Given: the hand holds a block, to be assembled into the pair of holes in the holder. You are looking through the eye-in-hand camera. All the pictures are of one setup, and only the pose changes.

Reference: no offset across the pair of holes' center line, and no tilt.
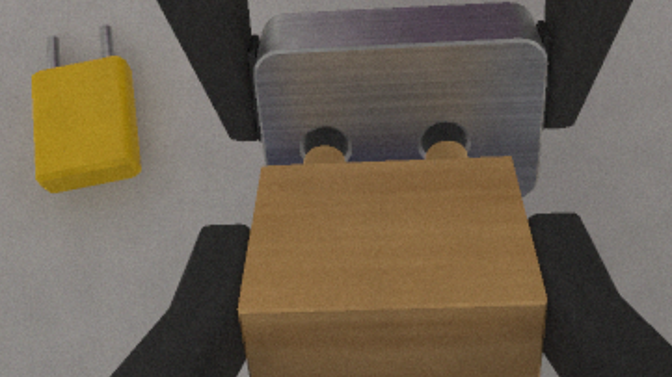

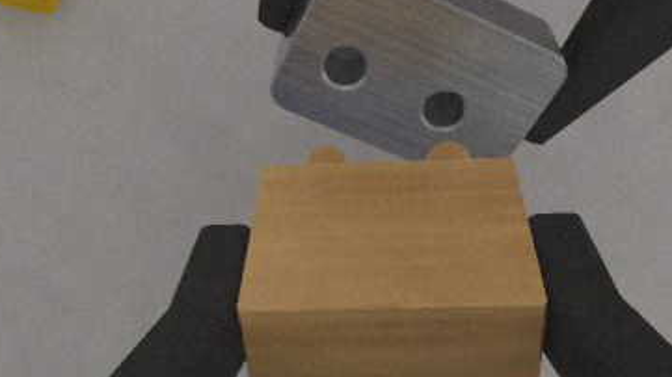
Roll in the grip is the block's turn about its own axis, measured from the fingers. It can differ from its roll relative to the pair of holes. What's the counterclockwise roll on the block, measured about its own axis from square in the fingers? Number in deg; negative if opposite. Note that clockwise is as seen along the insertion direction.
0

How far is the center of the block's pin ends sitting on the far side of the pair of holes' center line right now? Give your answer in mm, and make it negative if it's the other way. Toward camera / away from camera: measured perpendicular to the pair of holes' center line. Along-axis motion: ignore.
3.4

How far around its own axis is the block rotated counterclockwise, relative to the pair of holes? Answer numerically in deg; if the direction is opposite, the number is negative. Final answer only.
29

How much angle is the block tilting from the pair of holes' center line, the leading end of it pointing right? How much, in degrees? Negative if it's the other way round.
0
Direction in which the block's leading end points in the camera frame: [0.04, -0.57, 0.82]

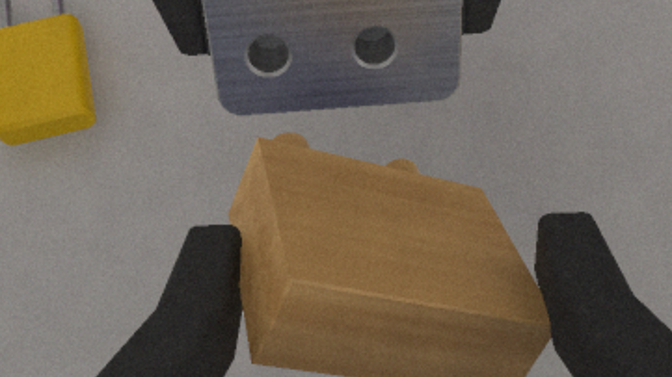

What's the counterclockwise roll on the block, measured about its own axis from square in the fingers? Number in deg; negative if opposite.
-25

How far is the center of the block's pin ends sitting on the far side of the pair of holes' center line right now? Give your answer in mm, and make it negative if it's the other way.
7.2

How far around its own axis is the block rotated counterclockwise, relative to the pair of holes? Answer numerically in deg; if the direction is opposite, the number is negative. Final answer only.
-25

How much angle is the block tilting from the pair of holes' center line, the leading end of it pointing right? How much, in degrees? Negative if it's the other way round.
-9
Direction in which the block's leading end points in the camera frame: [-0.18, -0.55, 0.81]

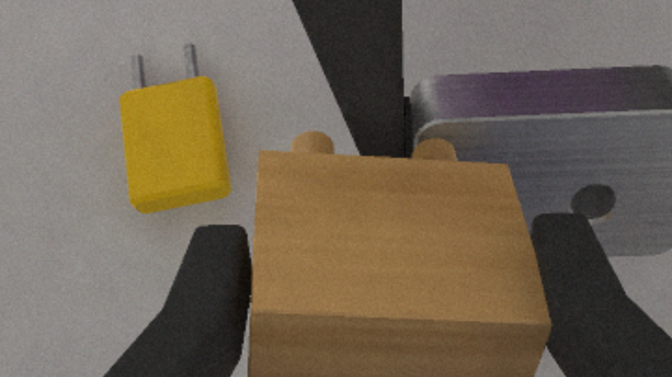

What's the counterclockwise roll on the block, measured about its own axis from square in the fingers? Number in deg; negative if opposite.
-10

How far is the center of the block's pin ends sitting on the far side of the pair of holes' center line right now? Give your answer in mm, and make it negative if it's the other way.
-19.9

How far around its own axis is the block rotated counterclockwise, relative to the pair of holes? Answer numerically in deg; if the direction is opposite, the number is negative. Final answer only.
-10

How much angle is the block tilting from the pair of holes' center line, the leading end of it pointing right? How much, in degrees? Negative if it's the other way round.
-3
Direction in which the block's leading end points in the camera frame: [-0.03, -0.63, 0.78]

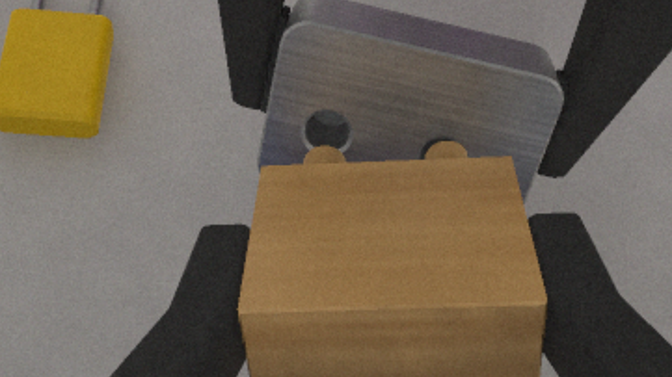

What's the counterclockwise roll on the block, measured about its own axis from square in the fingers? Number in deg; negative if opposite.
0

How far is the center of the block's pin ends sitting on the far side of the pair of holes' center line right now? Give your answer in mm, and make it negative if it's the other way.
0.1

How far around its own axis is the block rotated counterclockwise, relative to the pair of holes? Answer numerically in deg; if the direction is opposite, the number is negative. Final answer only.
16

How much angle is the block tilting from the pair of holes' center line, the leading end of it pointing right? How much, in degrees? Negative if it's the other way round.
-3
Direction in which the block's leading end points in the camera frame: [0.03, -0.57, 0.82]

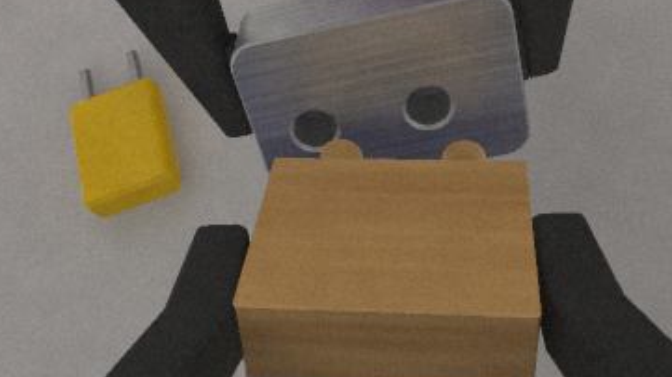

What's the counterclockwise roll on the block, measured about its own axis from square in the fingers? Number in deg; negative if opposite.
0

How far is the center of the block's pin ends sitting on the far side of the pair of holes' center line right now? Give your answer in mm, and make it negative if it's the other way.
2.0

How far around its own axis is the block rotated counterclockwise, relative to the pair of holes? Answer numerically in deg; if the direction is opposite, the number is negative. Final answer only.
-10

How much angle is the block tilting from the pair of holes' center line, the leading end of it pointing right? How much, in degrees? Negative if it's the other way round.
5
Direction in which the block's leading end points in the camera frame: [0.12, -0.59, 0.80]

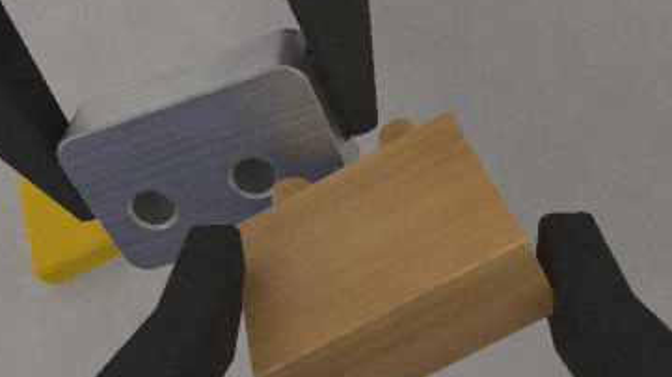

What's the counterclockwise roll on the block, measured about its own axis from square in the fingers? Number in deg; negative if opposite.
24

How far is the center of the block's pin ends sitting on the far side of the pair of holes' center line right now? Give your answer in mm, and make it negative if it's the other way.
-15.6

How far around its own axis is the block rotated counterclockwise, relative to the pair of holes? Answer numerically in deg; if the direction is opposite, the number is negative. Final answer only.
6

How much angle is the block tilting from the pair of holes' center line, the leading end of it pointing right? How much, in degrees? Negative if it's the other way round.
-12
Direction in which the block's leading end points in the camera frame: [-0.18, -0.54, 0.82]
